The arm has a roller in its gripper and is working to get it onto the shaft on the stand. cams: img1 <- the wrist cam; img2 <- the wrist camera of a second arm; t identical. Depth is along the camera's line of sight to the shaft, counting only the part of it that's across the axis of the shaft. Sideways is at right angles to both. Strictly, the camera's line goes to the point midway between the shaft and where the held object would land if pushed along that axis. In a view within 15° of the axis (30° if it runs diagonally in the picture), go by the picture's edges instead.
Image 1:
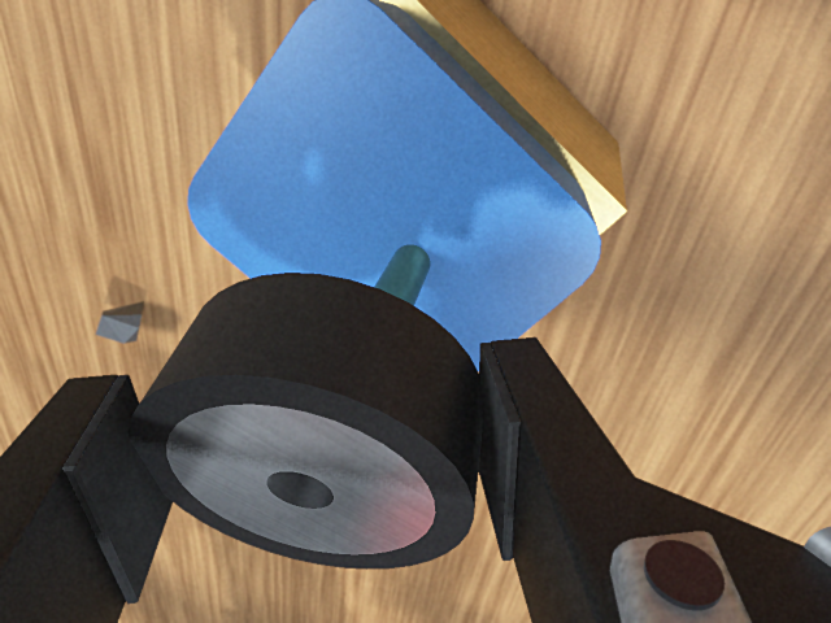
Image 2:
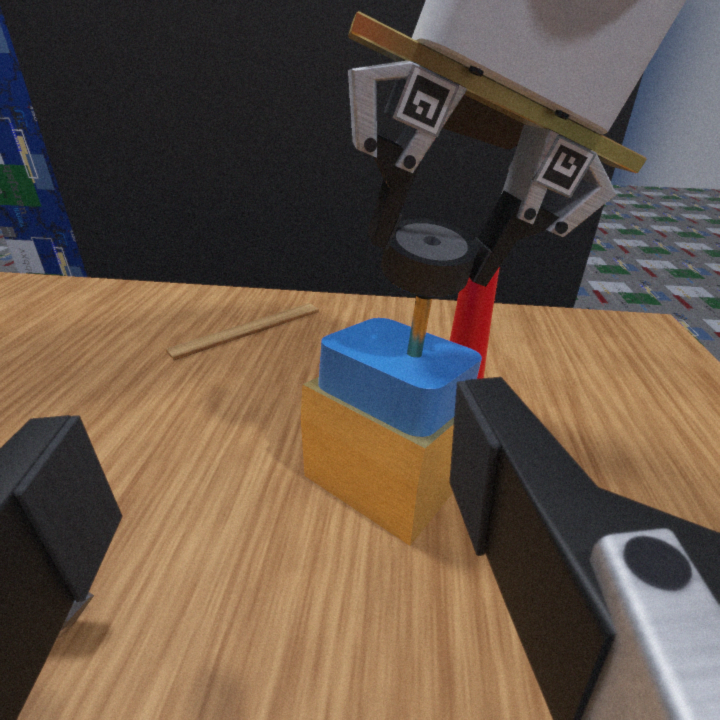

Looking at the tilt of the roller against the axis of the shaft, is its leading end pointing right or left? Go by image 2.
Left
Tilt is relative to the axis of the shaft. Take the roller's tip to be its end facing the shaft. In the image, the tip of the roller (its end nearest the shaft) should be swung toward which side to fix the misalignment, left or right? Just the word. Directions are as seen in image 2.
right
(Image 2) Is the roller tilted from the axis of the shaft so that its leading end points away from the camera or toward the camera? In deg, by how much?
Away, 16.6°
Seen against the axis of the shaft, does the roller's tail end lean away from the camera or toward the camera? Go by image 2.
Toward
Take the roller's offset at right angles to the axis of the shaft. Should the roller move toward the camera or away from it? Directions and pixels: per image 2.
away
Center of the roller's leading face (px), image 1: [336, 384]
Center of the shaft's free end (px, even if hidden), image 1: [375, 332]
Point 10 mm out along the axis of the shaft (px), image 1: [357, 368]
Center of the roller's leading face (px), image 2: [424, 272]
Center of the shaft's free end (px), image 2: [424, 296]
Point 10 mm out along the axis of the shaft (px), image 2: [427, 275]
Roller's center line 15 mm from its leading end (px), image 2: [431, 241]
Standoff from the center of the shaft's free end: 12 mm
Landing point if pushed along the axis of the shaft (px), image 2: [419, 297]
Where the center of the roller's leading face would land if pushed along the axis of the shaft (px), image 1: [360, 341]
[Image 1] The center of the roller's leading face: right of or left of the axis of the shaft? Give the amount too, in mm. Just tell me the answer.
Left, 1 mm
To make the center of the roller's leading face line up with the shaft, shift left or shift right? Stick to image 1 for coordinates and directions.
Right
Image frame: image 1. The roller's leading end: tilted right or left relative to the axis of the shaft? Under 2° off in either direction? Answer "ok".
Left
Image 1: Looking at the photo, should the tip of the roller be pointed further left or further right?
It should be pointed further right.
